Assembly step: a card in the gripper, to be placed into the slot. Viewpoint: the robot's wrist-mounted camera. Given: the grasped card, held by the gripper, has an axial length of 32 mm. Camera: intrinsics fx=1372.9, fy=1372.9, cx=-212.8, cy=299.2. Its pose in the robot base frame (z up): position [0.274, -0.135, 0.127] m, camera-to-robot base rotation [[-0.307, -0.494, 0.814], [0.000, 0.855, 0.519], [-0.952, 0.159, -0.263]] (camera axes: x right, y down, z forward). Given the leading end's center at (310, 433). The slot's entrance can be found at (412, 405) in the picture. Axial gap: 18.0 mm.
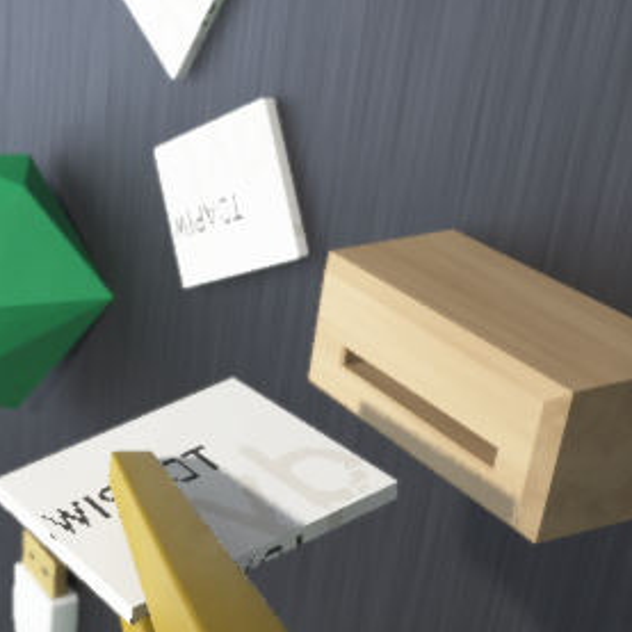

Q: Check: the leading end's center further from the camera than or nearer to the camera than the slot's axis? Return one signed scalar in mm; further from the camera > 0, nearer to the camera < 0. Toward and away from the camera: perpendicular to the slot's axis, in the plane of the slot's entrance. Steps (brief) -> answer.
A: Leading end at (310, 433), slot at (412, 405)
Gap along the axis ≈ 18.0 mm
Pushed straight in, it lands at (450, 403)
Its miss has a component of 36.9 px nearer to the camera
Scale that way ≈ 6.14 px/mm
Offset = 36.9 / 6.14 = 6.0 mm
Answer: -6.0
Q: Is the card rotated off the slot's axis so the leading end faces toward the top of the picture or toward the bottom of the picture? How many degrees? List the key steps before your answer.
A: Leading end at (310, 433)
30 mm back along its center line: (73, 541)
If it were straight, that would be at (56, 488)
The difference has a component of 55.0 px toward the bottom of the picture
At about 10.18 px/mm, that's 55.0 / 10.18 = 5.4 mm
Its tail end leans asin(5.4 / 30) = 10° that way, so its leading end points toward the top of the picture
Answer: 10° up
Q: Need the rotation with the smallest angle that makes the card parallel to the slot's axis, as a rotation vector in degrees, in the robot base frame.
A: [8, 7, 0]
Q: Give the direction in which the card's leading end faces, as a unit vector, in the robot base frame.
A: [0.12, -0.13, -0.98]
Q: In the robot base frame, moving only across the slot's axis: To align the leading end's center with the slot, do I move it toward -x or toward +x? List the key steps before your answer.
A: Move toward the bottom of the picture ≈ -0.7 mm, along [-0.68, 0.73, 0.00]
Move further from the camera ≈ 6.0 mm, along [0.73, 0.68, 0.00]
x: -0.7 × -0.68 + 6.0 × 0.73 = 4.9 mm
Answer: +x
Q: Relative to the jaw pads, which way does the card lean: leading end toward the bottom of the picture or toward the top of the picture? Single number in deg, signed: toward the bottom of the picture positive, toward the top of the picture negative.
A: -8
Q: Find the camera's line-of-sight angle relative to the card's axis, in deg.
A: 56
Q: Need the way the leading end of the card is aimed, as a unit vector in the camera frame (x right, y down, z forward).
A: [0.90, -0.33, 0.29]
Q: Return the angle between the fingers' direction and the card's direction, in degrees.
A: 66
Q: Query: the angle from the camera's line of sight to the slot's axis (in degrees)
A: 52
